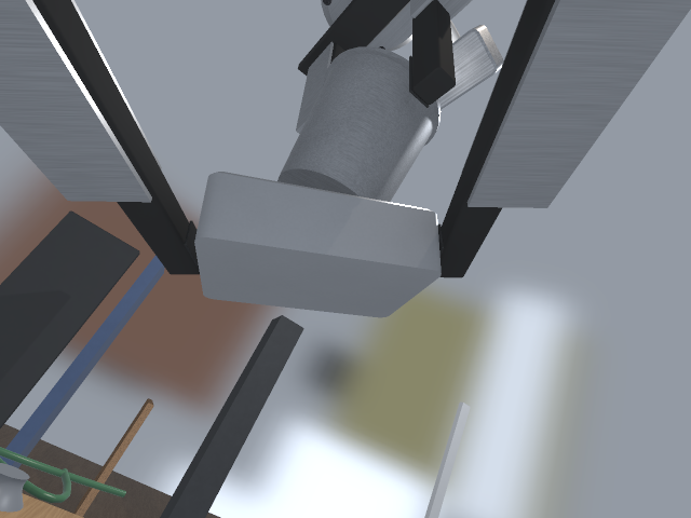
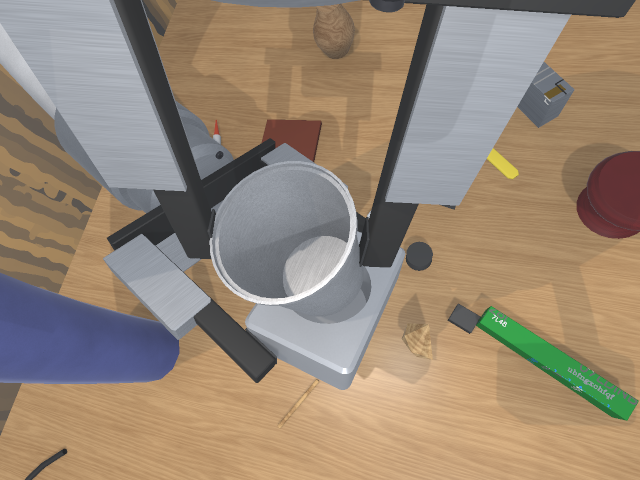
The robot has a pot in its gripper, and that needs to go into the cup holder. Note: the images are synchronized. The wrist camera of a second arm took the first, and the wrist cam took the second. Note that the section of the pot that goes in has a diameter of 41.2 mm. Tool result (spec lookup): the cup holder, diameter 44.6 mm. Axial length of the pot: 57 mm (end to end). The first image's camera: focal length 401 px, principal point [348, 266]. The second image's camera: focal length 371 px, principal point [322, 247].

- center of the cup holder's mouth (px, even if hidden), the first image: [320, 226]
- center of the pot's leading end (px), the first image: [325, 206]
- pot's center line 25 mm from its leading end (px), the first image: [351, 158]
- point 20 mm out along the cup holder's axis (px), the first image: [323, 183]
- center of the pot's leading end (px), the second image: [321, 274]
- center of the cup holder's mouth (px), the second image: [326, 283]
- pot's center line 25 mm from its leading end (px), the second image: [306, 257]
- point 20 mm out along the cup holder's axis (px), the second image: [327, 259]
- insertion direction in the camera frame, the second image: [0.00, 0.61, 0.79]
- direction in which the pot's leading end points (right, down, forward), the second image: [0.25, 0.35, 0.90]
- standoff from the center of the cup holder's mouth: 0.79 cm
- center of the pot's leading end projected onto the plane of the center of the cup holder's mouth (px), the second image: [321, 282]
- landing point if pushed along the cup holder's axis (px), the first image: [324, 224]
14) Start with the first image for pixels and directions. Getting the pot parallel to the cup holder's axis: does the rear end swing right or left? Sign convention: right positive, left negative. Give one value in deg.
-22
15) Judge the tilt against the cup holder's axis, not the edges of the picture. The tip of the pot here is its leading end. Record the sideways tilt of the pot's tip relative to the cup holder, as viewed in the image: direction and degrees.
Left, 22°
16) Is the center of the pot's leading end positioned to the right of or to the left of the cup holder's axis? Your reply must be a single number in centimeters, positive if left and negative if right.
-0.15
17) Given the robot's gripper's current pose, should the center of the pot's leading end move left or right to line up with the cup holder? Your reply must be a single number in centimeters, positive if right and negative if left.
-0.15
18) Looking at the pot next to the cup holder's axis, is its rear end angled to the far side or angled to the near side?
near side
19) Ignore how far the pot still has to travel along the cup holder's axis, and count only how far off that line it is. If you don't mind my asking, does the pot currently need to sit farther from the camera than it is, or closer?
farther
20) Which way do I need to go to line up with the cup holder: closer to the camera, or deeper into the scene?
Deeper into the scene.
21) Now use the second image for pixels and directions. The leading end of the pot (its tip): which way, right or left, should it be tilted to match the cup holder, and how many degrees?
Left, 15°
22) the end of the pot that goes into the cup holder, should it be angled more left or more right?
left
